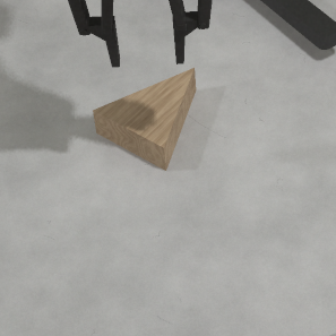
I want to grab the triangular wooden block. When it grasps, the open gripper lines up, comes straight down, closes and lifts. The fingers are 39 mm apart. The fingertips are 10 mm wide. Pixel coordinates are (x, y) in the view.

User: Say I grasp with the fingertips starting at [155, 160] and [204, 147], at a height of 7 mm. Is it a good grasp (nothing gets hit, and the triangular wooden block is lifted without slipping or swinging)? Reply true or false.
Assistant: false
